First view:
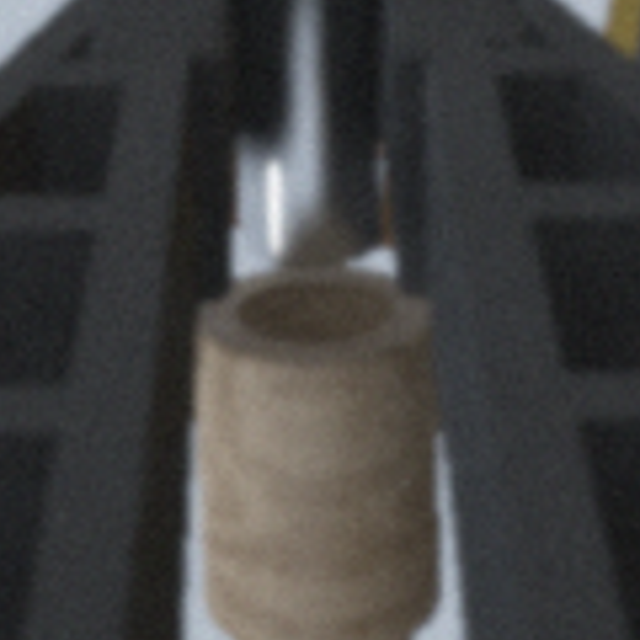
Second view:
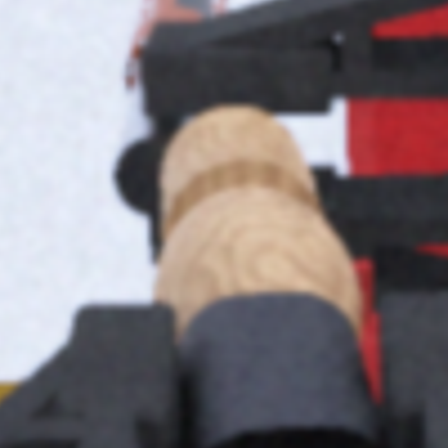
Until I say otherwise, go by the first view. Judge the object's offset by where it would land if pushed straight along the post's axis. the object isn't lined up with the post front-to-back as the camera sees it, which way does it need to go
back, away from the camera
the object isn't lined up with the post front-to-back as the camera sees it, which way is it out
forward, toward the camera
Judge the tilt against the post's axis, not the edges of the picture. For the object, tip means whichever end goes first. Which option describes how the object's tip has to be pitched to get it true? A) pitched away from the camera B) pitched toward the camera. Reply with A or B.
B
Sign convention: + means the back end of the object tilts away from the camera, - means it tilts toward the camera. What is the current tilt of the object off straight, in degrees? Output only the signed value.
-3
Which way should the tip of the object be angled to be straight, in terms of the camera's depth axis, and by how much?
Toward the camera, 3°
